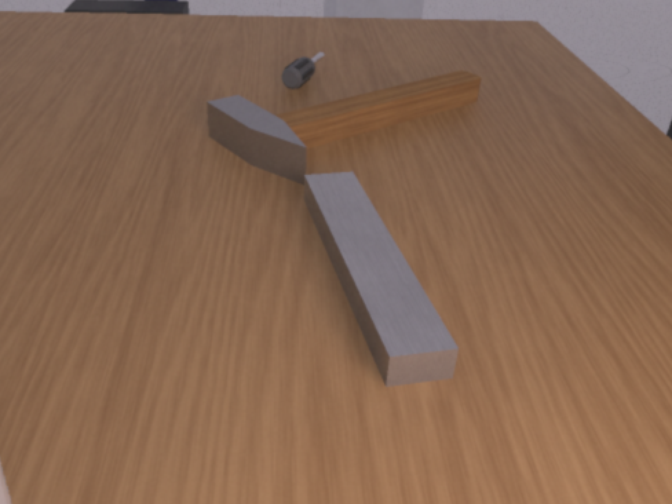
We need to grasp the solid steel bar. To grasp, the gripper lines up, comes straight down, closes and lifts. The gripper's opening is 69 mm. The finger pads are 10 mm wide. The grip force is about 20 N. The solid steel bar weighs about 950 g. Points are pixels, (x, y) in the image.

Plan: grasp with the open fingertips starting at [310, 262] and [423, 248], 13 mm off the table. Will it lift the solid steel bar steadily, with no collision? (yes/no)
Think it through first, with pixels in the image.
Way in: clear.
The fingers overlap it by 6 mm from their tips.
Width at the pads: 33 mm
Once gripped, the pads press on it head-on.
Weight: about 950 g
Center of mass: [366, 259], 0 mm horizontally from the middle of where it's gripped
The pads can hold that.
Answer: yes
